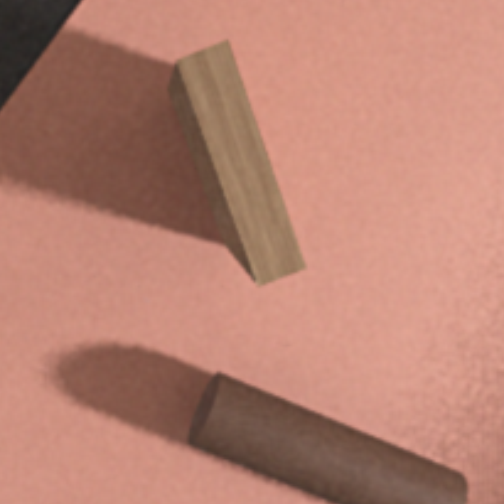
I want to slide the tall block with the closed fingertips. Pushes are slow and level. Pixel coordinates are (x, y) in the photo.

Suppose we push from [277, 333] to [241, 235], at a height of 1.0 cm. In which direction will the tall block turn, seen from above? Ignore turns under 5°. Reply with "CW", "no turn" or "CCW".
no turn
